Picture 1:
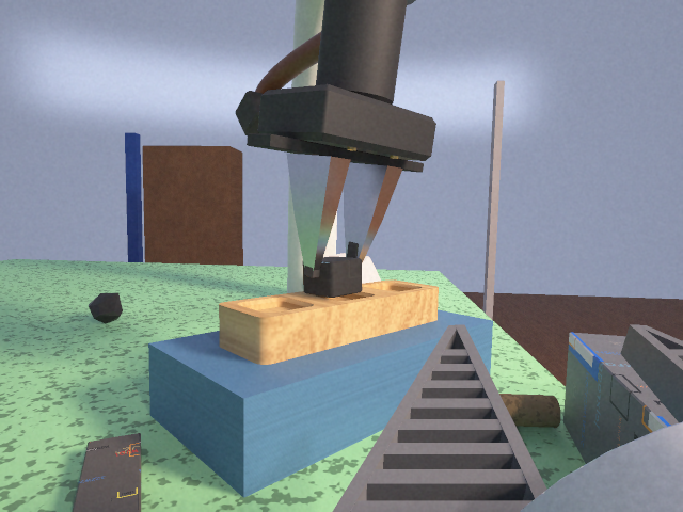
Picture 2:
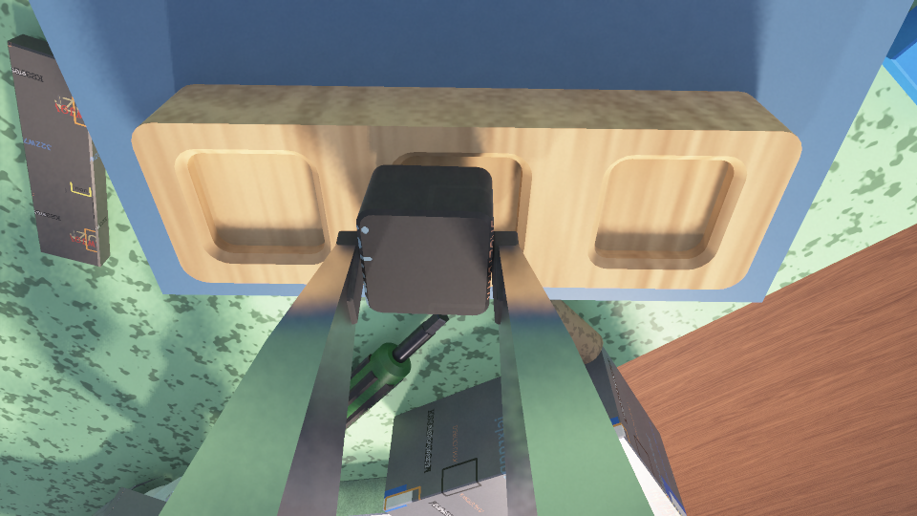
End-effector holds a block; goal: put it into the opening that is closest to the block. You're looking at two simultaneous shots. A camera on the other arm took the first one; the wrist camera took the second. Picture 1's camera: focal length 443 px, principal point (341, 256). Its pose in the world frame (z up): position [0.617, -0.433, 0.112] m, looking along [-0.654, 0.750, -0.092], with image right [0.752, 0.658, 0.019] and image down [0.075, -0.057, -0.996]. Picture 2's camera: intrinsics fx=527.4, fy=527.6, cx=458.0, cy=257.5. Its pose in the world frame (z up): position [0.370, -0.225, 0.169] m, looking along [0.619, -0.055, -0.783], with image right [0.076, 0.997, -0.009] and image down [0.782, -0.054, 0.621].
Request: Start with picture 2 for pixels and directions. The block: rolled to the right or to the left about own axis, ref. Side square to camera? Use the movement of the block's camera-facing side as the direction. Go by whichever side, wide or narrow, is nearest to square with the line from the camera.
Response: Left

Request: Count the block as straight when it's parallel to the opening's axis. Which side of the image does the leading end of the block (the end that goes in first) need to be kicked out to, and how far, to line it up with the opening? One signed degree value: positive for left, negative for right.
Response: 2°

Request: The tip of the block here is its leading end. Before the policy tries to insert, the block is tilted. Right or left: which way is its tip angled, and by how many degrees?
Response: Right, 2 degrees

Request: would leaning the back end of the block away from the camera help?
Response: yes
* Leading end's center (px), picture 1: (332, 292)
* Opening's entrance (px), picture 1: (341, 294)
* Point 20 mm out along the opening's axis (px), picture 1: (341, 261)
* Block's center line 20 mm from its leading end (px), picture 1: (332, 259)
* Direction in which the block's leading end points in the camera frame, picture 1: [0.02, 1.00, 0.09]
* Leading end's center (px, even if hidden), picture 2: (433, 215)
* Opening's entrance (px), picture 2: (460, 214)
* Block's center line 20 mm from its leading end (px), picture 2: (425, 267)
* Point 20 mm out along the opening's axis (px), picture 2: (459, 267)
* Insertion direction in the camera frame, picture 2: [0.01, -0.62, 0.78]
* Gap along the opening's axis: 1.7 mm
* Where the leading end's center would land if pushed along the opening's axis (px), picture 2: (433, 211)
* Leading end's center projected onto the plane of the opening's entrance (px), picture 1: (332, 295)

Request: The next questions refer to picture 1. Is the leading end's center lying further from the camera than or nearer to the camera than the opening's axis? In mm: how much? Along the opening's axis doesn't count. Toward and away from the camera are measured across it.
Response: Nearer, 4.0 mm
